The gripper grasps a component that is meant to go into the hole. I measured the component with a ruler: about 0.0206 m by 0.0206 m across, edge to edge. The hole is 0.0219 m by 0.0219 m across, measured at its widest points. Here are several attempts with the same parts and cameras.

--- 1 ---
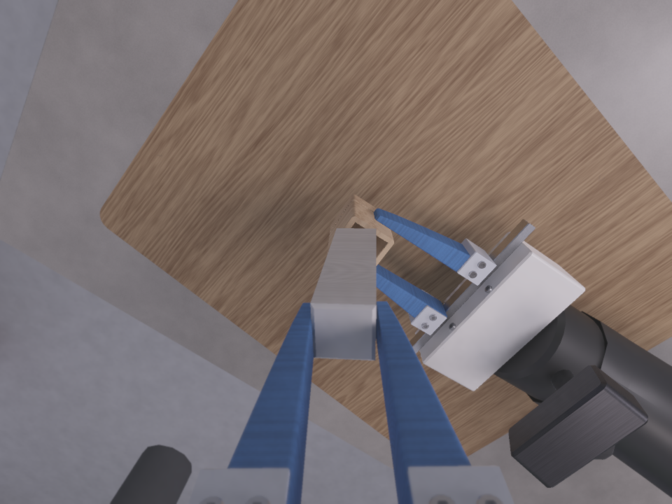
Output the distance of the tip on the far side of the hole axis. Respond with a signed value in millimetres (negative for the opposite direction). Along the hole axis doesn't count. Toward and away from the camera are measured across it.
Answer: -5.9
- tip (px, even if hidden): x=356, y=246
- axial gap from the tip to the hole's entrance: 10.7 mm

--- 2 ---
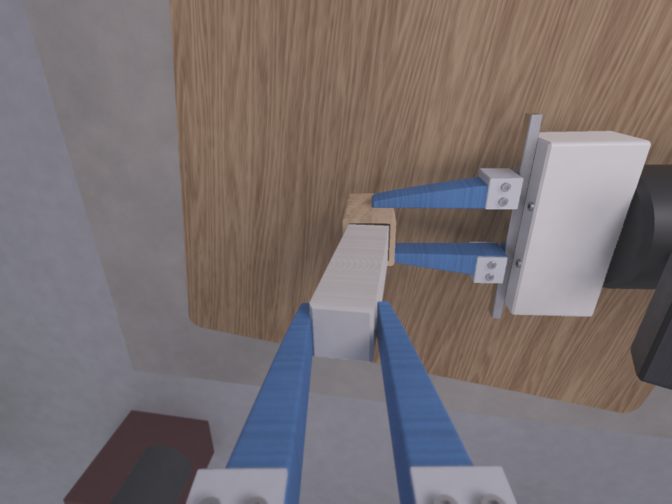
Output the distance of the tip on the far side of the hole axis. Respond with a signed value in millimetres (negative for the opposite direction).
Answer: -2.6
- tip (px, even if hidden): x=368, y=242
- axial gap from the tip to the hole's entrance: 6.0 mm

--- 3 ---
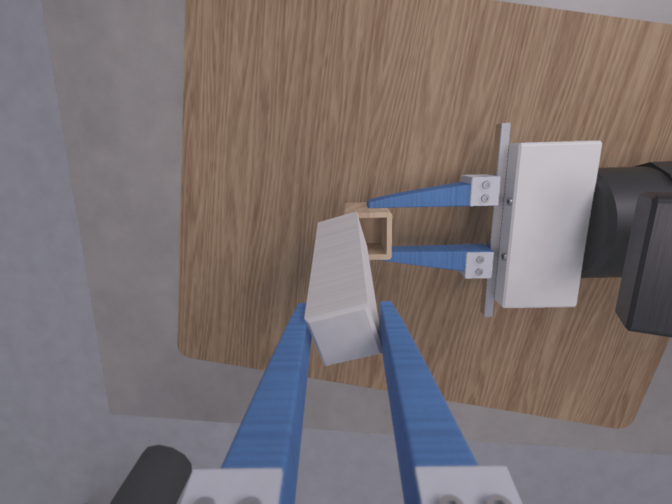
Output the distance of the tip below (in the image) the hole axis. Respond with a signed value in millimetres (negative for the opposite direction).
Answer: -6.6
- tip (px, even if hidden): x=342, y=233
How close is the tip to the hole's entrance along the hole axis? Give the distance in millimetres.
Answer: Unclear when looking along the axis: roughly 12 to 34 mm. A side view would settle it.

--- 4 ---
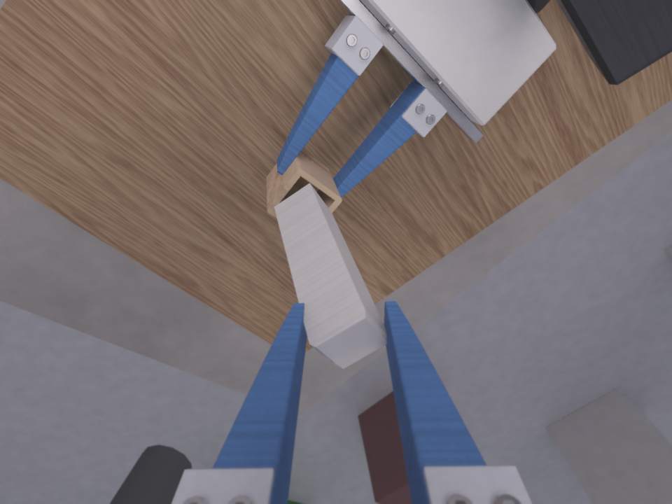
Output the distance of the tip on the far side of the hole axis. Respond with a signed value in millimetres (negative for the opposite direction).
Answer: -1.4
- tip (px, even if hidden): x=303, y=208
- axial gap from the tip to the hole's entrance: 5.2 mm

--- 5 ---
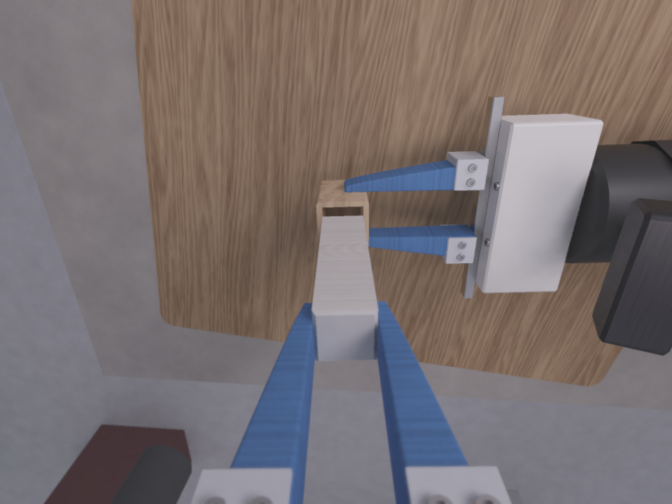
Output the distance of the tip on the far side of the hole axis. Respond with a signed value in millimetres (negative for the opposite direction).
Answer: 0.0
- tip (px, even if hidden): x=343, y=233
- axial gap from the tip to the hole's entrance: 10.2 mm

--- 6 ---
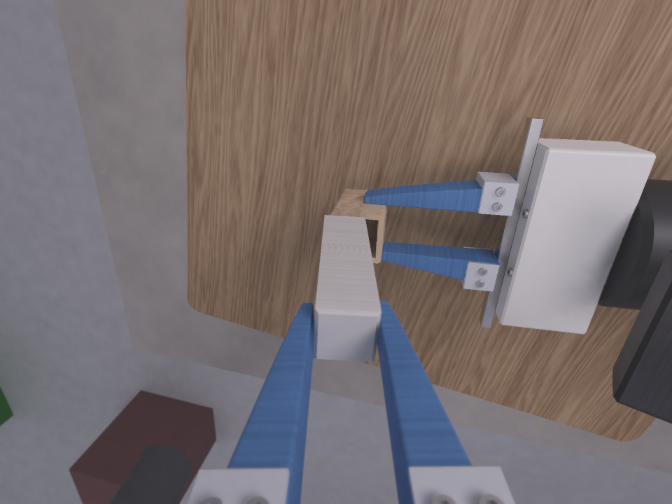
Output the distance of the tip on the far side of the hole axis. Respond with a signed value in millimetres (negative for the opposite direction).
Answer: -2.2
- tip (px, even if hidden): x=343, y=233
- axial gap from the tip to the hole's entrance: 5.2 mm

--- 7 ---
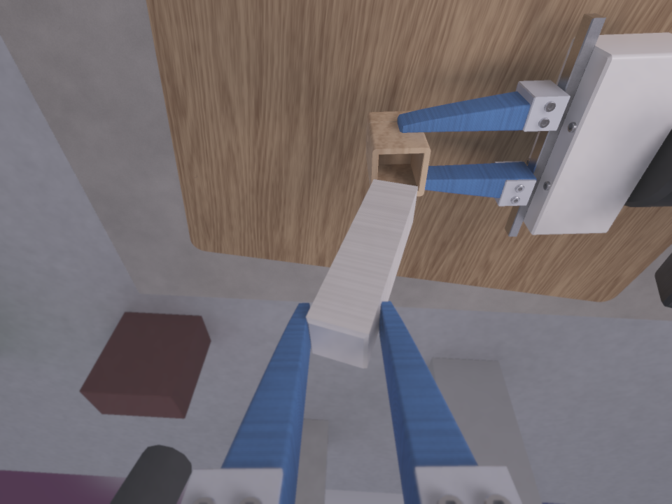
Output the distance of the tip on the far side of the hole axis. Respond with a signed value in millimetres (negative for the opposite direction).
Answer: 1.5
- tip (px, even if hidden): x=394, y=199
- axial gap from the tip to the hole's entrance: 18.3 mm

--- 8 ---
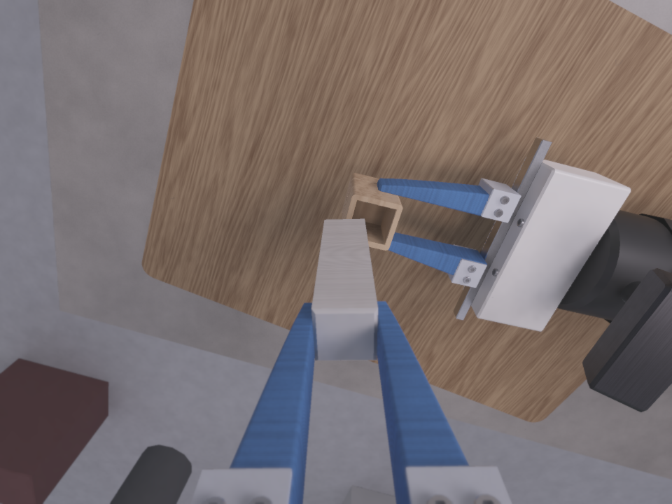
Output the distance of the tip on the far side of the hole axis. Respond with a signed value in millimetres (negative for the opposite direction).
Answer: 1.4
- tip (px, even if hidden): x=344, y=236
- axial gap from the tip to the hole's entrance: 12.5 mm
